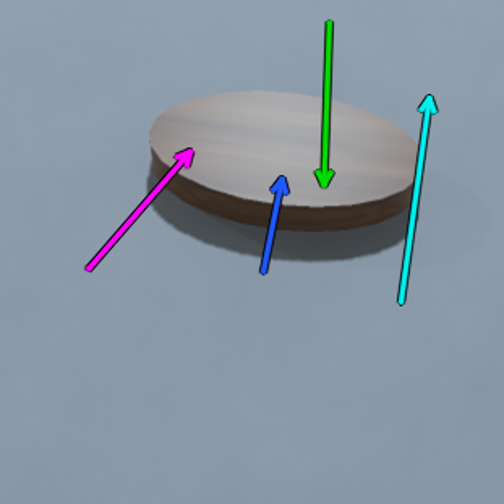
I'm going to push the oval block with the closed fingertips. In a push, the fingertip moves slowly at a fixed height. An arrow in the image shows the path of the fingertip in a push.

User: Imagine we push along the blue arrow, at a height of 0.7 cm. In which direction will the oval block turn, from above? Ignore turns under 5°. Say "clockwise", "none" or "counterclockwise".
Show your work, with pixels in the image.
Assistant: The push goes from (263, 272) to (282, 178).
In the image, it goes mostly up.
The center of mass is at (285, 160).
The push's line passes through the center of mass.
Pushing up, through the center of mass, slides it with almost no turn.
Answer: none
